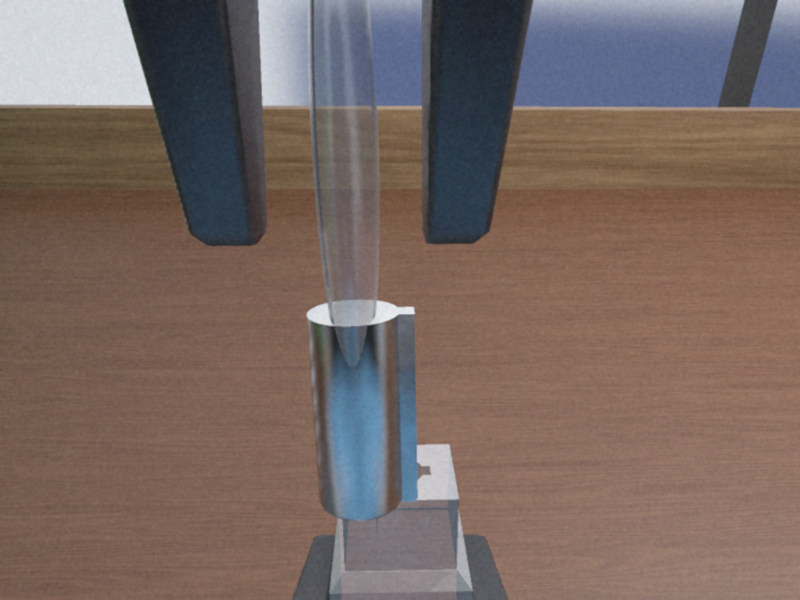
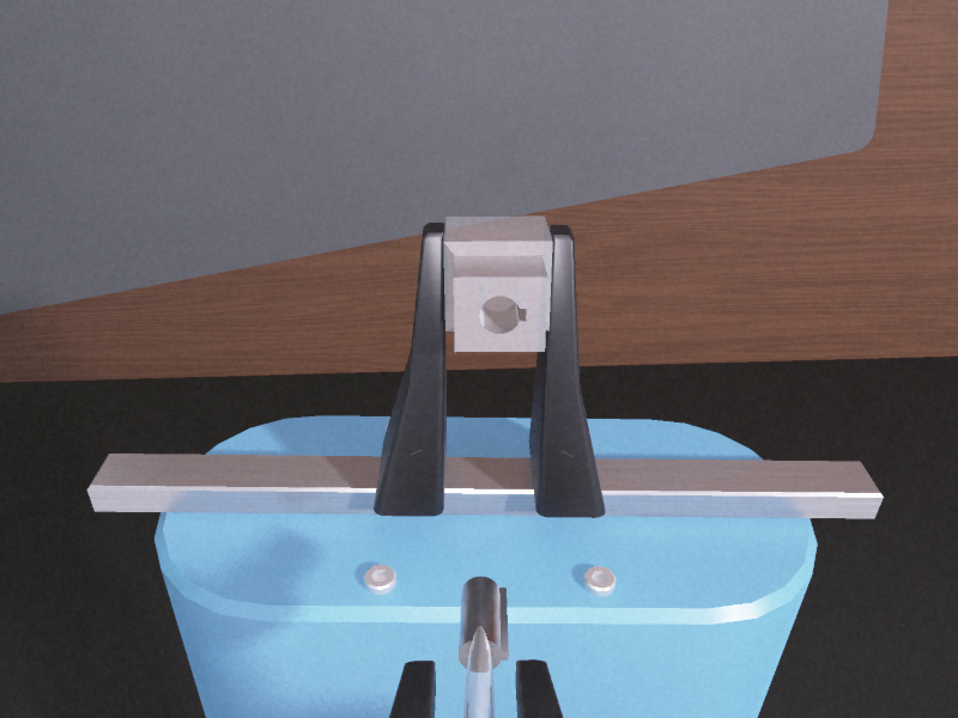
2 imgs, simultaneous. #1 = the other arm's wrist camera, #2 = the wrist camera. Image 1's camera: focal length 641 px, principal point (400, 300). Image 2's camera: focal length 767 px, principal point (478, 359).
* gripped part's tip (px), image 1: (361, 496)
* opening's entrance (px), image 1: (399, 470)
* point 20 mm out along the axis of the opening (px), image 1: (398, 291)
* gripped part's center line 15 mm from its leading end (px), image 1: (349, 225)
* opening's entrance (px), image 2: (500, 315)
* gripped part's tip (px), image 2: (480, 591)
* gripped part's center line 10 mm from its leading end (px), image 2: (480, 652)
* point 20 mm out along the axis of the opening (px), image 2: (506, 390)
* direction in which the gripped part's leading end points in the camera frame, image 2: [0.01, -0.38, 0.93]
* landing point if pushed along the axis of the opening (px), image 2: (479, 503)

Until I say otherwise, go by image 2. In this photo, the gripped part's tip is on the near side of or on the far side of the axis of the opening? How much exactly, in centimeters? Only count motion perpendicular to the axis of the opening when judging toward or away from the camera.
2.8 cm to the far side

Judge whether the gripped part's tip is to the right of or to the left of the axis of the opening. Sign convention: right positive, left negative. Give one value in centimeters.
-0.4

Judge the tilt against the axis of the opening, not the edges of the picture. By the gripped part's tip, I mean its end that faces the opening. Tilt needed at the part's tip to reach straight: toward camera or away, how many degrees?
Toward, 3°

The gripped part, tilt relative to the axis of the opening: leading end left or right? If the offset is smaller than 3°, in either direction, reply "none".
none

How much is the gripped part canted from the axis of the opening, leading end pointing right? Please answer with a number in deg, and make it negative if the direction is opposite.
+1
